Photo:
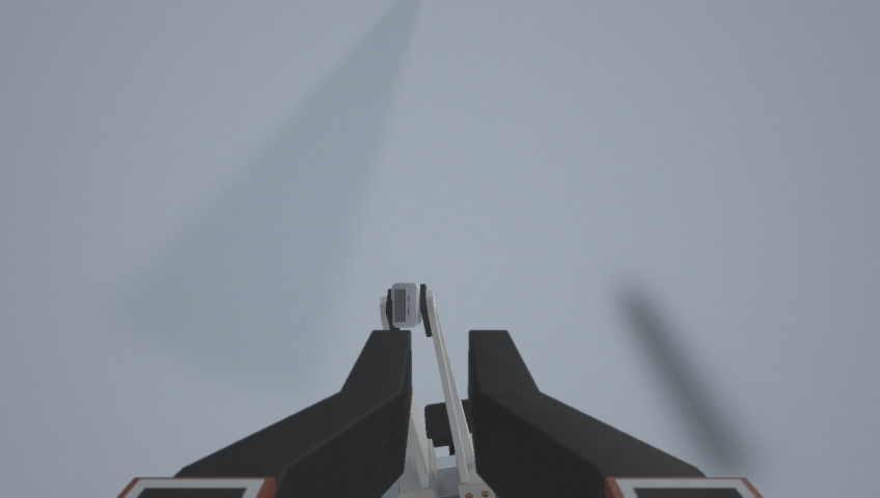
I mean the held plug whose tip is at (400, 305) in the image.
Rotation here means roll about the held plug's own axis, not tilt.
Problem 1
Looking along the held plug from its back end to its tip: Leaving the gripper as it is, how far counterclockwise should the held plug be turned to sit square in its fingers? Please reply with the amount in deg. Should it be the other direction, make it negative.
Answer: -7
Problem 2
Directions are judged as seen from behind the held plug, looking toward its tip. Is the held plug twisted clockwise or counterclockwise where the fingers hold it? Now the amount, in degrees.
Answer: Counterclockwise, 7°
